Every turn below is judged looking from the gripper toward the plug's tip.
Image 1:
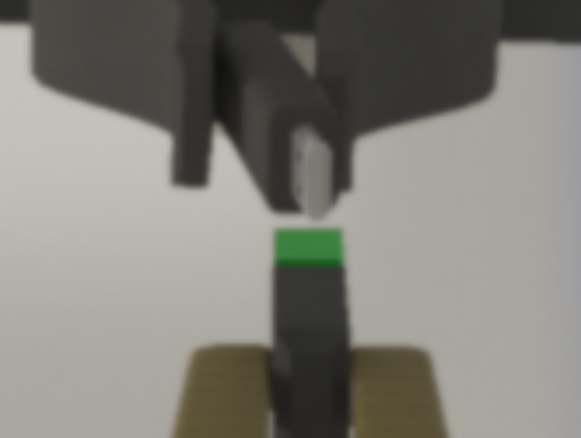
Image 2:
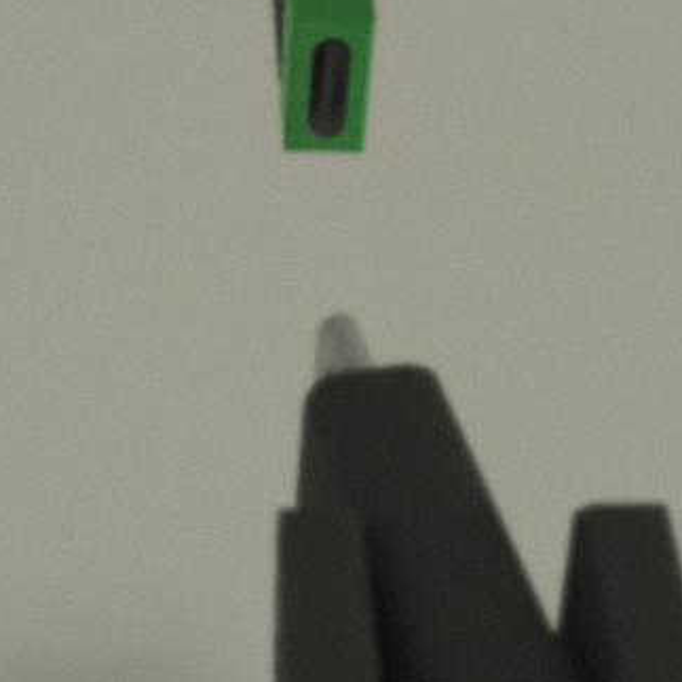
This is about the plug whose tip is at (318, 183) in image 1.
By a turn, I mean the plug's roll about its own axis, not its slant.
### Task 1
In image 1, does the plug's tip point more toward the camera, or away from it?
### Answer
Toward
